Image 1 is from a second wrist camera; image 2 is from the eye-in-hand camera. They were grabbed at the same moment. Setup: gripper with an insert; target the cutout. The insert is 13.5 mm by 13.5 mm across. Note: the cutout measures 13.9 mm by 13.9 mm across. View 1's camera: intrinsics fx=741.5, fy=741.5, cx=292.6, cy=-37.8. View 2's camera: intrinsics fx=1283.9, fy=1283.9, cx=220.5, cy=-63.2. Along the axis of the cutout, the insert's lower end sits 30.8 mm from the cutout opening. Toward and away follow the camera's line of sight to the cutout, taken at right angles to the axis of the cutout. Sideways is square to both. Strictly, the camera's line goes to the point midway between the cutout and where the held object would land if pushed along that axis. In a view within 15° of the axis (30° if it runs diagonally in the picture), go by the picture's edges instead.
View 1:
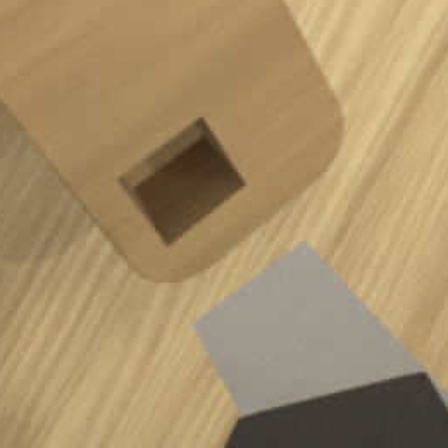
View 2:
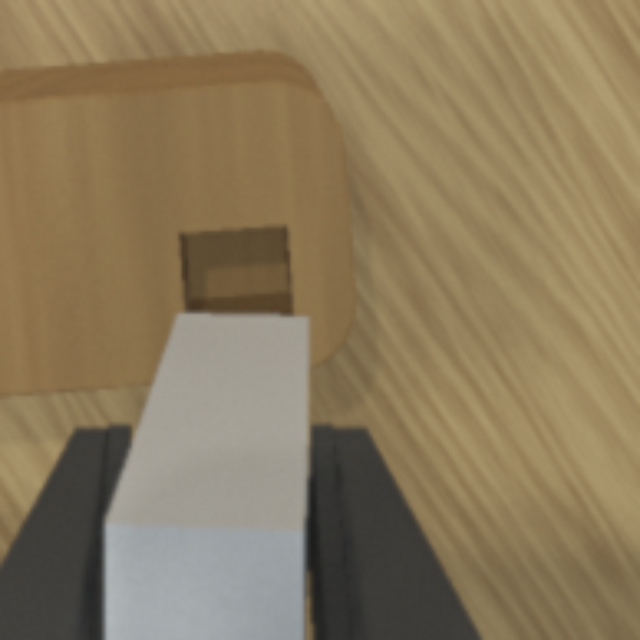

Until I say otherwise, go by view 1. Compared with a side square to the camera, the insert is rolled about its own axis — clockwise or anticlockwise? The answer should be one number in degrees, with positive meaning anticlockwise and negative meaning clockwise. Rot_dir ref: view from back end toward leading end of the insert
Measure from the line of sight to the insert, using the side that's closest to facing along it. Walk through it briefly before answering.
Across its leading end, its midline runs from [221, 371] to [328, 286]
Square to the camera, that would run from [223, 374] to [326, 283]
So it's rolled about 4° clockwise
So: -4
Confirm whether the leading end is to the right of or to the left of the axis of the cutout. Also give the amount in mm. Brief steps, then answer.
Leading end at [276, 327], cutout at [184, 182]
Gap along the axis ≈ 30.8 mm
Pushed straight in, it lands at [178, 187]
Its miss has a component of 7.9 px to the left
Scale that way ≈ 7.51 px/mm
Offset = 7.9 / 7.51 = 1.1 mm
So: Left, 1.1 mm
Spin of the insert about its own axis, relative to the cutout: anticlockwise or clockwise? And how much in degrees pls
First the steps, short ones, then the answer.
Across its leading end, its midline runs from [221, 371] to [328, 286]
Matched to the cutout, that would run from [223, 374] to [326, 283]
So it's rolled about 4° clockwise
So: Clockwise, 4 deg
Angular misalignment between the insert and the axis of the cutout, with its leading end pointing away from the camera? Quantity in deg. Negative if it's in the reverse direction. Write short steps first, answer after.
If it were straight, the insert would be seen about 46° from end-on
It's seen about 42° from end-on
Its back end leans 46 - 42 = 4° nearer to the camera, so its leading end points further from the camera
So: 4
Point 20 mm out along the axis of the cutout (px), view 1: [242, 261]
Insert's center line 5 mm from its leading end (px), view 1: [297, 357]
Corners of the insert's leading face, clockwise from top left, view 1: [191, 323], [304, 239], [352, 331], [248, 415]
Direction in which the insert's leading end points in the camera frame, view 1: [-0.43, -0.14, 0.89]
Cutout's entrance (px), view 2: [237, 283]
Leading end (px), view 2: [243, 380]
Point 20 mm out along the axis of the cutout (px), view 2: [239, 335]
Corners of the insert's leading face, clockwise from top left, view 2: [177, 313], [308, 316], [308, 446], [178, 442]
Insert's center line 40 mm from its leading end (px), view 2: [210, 583]
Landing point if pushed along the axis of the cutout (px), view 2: [238, 291]
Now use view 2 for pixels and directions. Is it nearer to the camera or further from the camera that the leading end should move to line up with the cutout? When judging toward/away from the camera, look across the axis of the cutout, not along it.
Nearer
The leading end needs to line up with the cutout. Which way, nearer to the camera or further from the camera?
Nearer
